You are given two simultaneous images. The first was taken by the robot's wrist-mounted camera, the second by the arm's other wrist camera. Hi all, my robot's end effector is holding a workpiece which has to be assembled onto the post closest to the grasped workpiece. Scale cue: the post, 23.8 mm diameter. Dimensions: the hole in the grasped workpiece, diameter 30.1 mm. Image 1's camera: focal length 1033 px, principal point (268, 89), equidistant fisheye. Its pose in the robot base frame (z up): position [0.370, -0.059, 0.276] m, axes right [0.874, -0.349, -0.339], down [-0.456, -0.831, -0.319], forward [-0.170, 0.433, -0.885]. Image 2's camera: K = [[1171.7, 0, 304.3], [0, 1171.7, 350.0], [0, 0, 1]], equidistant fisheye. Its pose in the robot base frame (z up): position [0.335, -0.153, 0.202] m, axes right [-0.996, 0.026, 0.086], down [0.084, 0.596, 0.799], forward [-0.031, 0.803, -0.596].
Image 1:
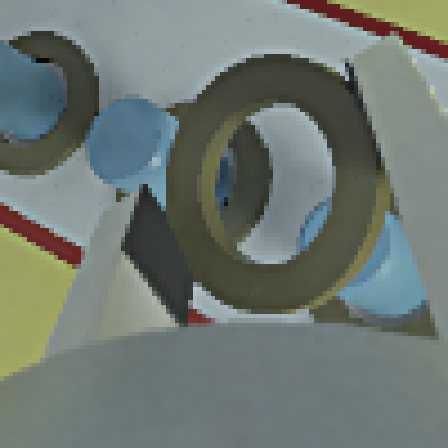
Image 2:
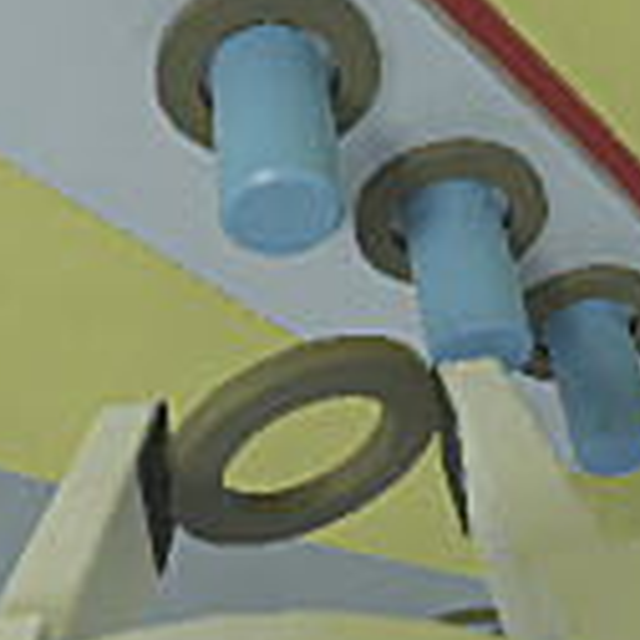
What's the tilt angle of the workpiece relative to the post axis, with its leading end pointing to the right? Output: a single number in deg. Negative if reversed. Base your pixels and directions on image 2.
-18
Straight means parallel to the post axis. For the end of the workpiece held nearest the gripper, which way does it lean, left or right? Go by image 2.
right
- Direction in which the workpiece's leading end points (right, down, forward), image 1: [0.58, 0.15, 0.80]
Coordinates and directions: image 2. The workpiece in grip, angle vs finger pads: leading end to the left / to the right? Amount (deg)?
Can't tell exactly from this view: somewhere between 45° left and 6° left. I'd look again from closer, or from another side.
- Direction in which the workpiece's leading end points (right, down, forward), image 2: [-0.39, -0.72, 0.57]
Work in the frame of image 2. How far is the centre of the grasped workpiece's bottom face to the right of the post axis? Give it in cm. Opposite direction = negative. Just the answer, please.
-0.10
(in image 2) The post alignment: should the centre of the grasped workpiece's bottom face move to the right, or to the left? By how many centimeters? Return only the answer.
Right, 0.10 cm
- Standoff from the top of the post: 4.62 cm
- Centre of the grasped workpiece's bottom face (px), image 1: (279, 185)
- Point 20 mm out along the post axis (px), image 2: (291, 302)
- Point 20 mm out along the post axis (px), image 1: (319, 224)
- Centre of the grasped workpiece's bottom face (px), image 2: (298, 435)
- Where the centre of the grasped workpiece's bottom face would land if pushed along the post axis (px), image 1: (346, 232)
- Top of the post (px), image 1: (345, 242)
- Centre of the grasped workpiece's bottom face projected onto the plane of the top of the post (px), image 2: (277, 226)
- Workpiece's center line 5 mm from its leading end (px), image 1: (263, 183)
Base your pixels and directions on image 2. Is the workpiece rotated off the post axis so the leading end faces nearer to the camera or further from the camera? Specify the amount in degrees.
Further, 1°
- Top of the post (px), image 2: (282, 219)
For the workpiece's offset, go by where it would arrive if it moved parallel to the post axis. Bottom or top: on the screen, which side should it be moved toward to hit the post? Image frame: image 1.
bottom
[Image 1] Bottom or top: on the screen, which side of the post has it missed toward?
top
